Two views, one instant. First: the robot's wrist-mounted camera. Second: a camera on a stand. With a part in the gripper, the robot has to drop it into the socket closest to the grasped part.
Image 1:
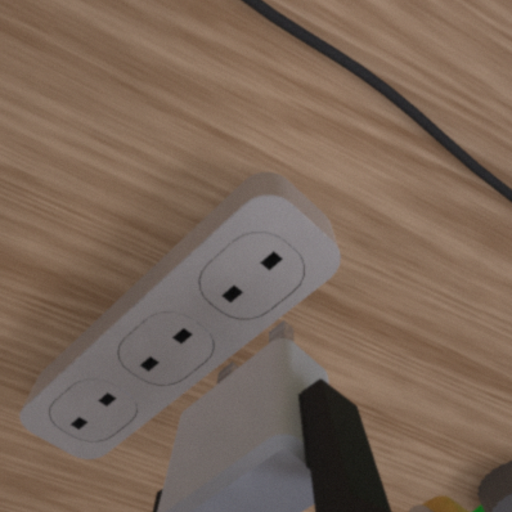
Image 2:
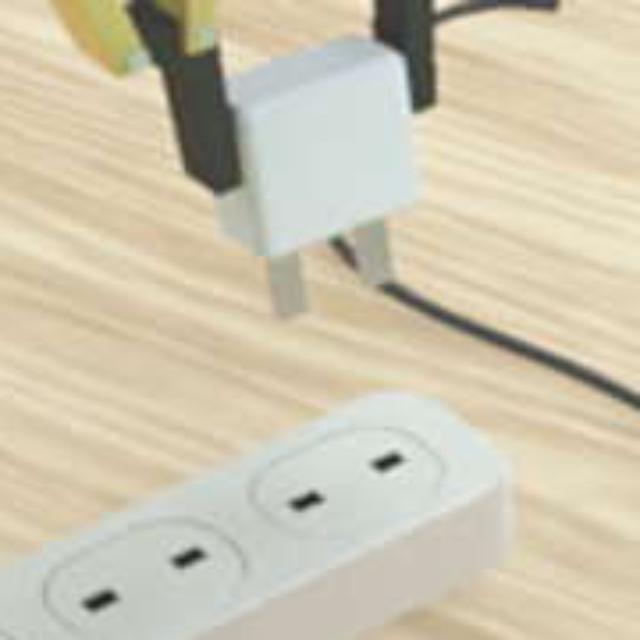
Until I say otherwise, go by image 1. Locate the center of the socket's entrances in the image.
(251, 277)

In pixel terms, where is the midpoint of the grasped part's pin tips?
(255, 349)

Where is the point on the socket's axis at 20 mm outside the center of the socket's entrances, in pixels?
(251, 310)

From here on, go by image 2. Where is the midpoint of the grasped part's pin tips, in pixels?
(335, 298)

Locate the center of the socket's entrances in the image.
(347, 481)

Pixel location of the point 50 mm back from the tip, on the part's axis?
(300, 77)

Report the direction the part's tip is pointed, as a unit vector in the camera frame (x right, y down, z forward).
[0.03, 0.78, 0.62]

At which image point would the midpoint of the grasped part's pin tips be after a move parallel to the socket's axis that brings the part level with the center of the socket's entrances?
(356, 469)

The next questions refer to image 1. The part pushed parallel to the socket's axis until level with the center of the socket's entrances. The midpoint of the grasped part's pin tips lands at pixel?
(254, 267)

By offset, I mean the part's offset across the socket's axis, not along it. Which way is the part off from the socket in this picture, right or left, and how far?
Right, 1.1 mm

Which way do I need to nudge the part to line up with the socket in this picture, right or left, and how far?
Left, 1.1 mm

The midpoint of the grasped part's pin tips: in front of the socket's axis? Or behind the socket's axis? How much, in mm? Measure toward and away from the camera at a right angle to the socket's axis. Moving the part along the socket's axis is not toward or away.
In front, 4.7 mm

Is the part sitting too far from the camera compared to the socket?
No

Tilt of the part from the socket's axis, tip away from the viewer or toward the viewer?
Away

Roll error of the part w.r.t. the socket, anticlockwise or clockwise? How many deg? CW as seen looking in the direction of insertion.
0°

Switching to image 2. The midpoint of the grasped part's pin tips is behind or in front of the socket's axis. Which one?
Behind

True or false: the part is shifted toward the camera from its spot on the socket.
False
